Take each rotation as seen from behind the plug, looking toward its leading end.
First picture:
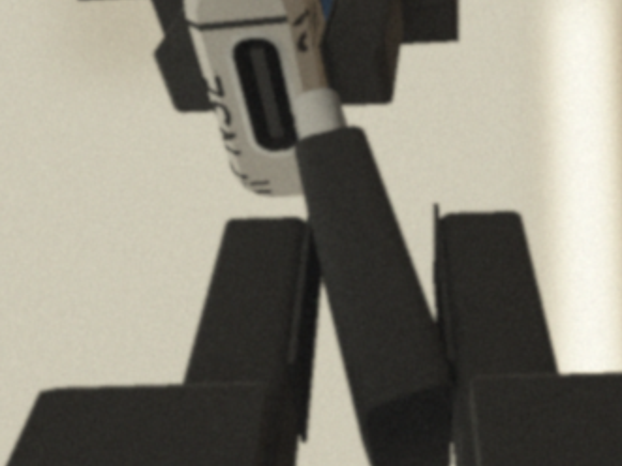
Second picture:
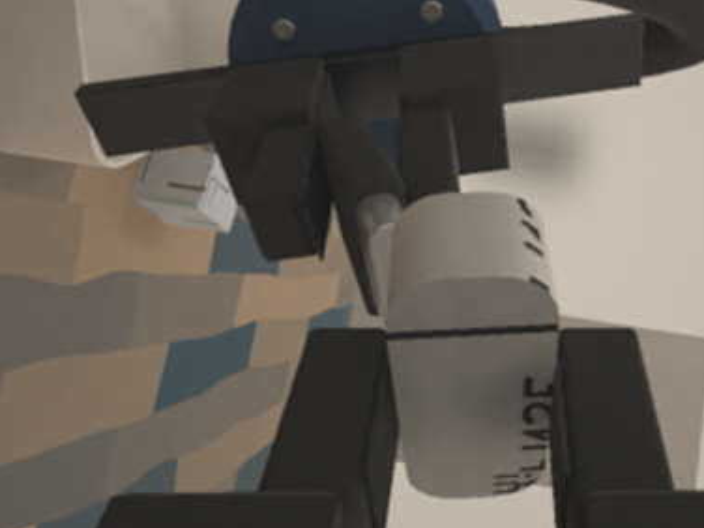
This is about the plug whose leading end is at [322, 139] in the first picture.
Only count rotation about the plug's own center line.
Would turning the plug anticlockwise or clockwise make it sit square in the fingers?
Clockwise
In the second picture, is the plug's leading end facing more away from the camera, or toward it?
Toward
